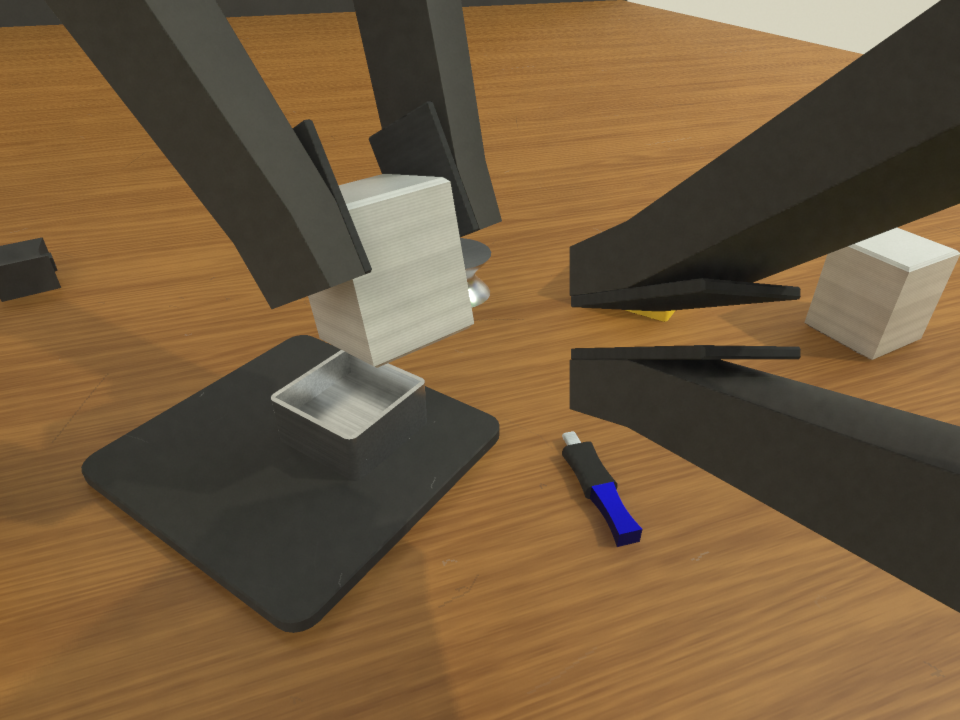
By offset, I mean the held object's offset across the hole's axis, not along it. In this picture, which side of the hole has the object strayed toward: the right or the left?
It has strayed toward the right.
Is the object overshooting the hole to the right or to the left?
right
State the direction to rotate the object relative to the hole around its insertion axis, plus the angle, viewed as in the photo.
counterclockwise, 16.7°
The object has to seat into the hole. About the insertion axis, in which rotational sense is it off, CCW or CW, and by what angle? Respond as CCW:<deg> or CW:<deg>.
CW:16.7
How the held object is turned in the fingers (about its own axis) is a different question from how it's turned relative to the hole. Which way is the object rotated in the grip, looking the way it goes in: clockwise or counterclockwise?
clockwise
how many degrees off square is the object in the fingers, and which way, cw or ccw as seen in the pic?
14.4° cw
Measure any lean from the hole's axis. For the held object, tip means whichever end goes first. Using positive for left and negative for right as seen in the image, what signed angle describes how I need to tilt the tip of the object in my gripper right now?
6.7°
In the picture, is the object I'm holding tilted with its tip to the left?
No
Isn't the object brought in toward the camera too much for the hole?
Yes
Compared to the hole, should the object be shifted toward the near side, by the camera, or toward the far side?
Toward the far side, 13 mm.
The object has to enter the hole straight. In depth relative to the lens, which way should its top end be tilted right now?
Toward the lens
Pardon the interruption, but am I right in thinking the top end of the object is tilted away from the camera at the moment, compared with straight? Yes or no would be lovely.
Yes
